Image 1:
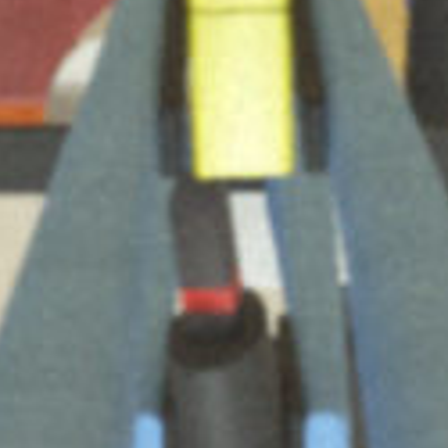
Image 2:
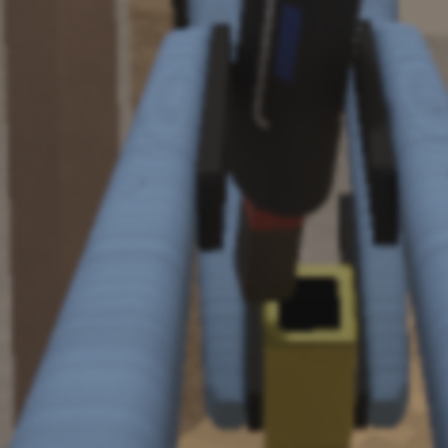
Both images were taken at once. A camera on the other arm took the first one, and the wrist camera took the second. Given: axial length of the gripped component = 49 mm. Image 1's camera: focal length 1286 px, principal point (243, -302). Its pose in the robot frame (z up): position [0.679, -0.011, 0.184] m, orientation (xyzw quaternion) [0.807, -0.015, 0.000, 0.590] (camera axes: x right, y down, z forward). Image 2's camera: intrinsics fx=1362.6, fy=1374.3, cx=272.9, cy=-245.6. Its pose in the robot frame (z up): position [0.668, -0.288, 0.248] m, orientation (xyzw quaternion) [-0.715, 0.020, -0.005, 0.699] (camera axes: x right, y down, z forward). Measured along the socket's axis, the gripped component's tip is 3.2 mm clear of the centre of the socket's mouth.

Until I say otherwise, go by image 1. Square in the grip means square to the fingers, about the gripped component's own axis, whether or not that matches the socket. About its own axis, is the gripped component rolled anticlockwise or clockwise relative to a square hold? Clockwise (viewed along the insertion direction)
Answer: anticlockwise

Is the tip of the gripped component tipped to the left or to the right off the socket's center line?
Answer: left

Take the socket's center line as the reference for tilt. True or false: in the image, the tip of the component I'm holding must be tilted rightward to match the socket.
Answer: True

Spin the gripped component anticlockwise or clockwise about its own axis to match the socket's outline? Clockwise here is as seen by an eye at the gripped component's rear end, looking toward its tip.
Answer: clockwise

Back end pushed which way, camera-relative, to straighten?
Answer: Away from the camera.

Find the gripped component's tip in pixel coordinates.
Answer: (195, 176)

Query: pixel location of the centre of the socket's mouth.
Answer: (243, 150)

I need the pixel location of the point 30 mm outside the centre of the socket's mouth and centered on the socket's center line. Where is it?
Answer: (250, 401)

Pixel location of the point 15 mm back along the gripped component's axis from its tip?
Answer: (215, 313)

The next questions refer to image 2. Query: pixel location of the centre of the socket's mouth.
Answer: (309, 303)

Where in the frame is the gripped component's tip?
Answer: (261, 288)

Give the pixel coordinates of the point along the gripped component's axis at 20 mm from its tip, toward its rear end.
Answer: (282, 133)

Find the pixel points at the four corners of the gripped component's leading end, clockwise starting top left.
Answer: (239, 275), (275, 272), (284, 301), (246, 305)

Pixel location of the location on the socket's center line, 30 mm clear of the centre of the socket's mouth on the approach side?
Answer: (313, 93)

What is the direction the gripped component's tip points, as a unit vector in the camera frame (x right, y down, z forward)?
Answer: [-0.11, 0.90, 0.43]

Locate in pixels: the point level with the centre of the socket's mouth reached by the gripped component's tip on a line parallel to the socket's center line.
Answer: (261, 308)

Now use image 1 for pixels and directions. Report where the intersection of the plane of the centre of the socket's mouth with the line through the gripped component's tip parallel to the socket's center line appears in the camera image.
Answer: (194, 148)

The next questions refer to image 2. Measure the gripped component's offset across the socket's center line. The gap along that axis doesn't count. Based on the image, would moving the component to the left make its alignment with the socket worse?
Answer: Yes
